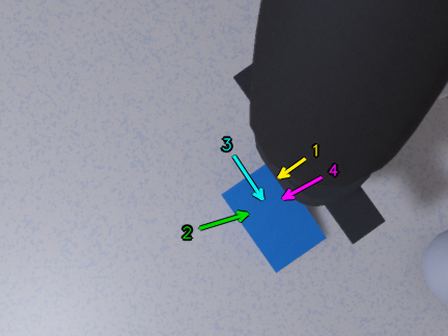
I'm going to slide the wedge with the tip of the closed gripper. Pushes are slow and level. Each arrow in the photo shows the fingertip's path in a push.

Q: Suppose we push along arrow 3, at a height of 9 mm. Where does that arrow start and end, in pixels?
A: From (234, 156) to (262, 198)

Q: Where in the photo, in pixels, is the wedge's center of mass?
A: (267, 207)

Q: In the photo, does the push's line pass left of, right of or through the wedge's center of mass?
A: Through it

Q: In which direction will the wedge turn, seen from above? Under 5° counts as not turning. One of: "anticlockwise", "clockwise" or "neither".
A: neither
